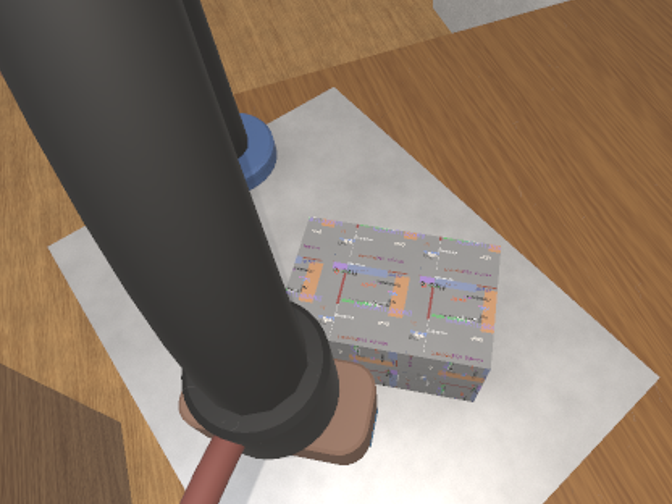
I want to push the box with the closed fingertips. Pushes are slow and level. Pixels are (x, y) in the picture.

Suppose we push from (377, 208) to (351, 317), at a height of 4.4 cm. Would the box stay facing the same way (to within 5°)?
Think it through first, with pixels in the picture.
In the picture, it goes mostly down.
The center of mass is at (392, 310).
The push's line passes left of the center of mass.
Pushing down, left of the center of mass, turns it counterclockwise.
Answer: No
